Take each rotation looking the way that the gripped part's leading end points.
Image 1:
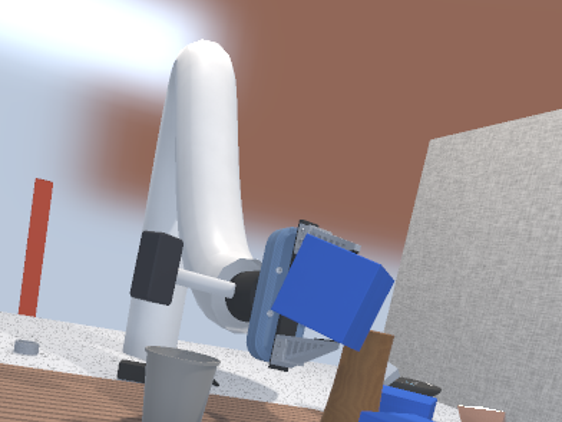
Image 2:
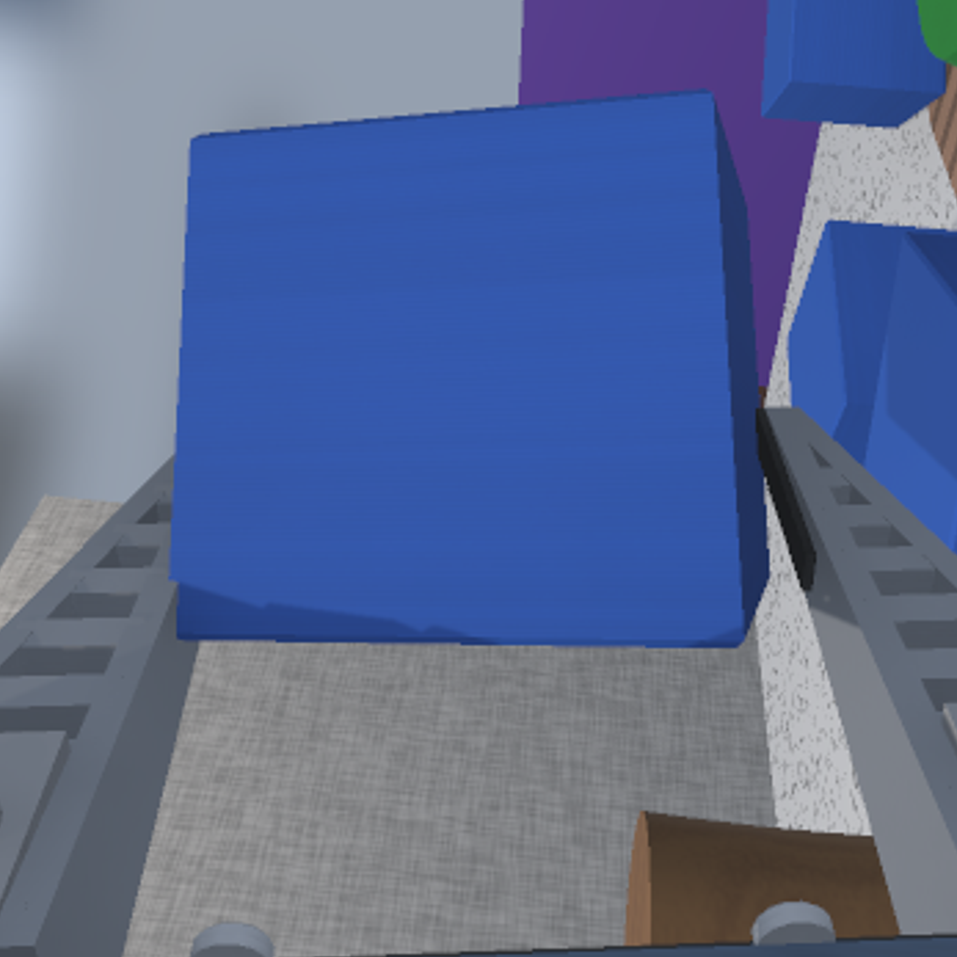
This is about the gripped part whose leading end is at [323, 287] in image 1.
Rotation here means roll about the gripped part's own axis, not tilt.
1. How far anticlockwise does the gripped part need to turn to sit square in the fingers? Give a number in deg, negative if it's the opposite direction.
-15
